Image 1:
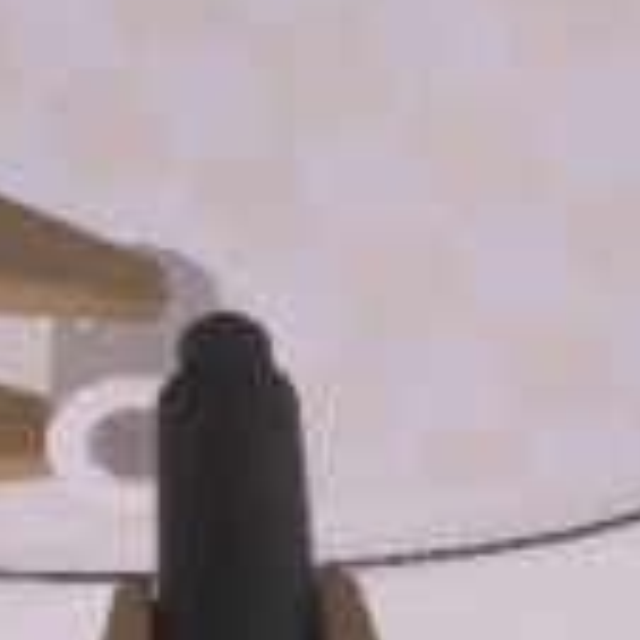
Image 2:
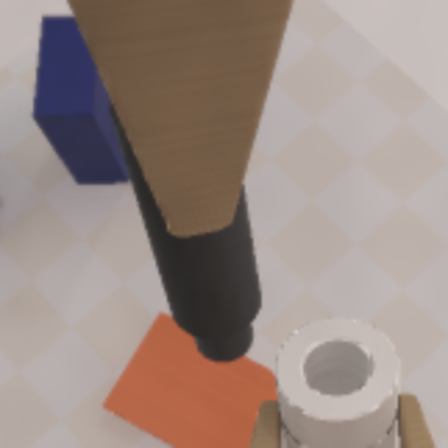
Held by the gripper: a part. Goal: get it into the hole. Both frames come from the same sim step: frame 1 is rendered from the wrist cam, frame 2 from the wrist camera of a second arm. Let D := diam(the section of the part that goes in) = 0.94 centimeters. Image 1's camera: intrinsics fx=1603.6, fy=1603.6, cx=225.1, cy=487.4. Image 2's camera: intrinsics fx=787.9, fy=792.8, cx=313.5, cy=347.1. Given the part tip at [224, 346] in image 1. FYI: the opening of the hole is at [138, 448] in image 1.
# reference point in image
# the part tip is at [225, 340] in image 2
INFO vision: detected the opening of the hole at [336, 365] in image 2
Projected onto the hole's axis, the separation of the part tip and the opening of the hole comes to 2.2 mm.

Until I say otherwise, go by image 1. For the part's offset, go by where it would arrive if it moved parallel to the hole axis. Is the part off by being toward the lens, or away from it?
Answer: Toward the lens, 15.8 mm.
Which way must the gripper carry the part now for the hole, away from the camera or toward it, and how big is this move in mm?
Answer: Away from the camera, 15.8 mm.
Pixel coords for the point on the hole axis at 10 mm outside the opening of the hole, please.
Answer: [138, 516]
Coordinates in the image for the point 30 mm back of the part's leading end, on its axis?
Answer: [235, 575]
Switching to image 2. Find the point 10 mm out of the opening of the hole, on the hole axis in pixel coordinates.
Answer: [335, 326]
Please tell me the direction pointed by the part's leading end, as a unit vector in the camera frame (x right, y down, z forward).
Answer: [0.05, 0.60, 0.80]
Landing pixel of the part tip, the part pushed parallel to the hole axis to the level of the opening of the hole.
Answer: [226, 348]
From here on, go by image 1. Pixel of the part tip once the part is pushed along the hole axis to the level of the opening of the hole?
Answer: [223, 332]
